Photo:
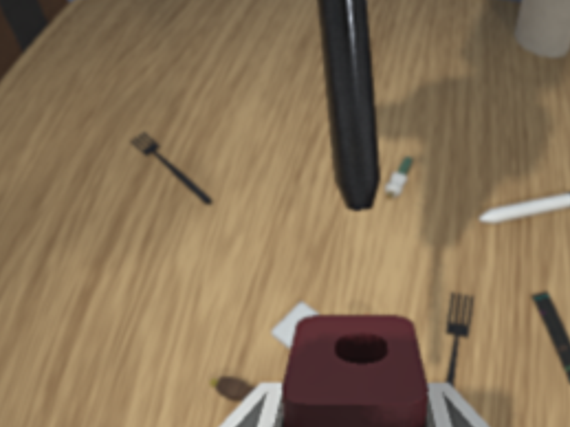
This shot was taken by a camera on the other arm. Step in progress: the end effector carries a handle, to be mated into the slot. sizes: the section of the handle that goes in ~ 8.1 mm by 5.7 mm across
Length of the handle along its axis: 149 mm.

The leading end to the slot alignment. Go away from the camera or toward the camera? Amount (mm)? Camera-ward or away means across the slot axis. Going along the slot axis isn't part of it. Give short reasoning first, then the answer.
Leading end at (359, 207), slot at (361, 347)
Gap along the axis ≈ 24.3 mm
Pushed straight in, it lands at (358, 360)
Its miss has a component of 13.4 px toward the camera
Scale that way ≈ 2.98 px/mm
Offset = 13.4 / 2.98 = 4.5 mm
Answer: Away, 4.5 mm
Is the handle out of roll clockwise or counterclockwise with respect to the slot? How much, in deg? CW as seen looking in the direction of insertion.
Counterclockwise, 17°
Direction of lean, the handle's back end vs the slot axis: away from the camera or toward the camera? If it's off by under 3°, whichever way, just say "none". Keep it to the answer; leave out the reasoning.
none
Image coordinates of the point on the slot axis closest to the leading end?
(361, 200)
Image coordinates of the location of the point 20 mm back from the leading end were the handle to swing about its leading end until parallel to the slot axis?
(358, 62)
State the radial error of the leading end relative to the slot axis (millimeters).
4.5 mm
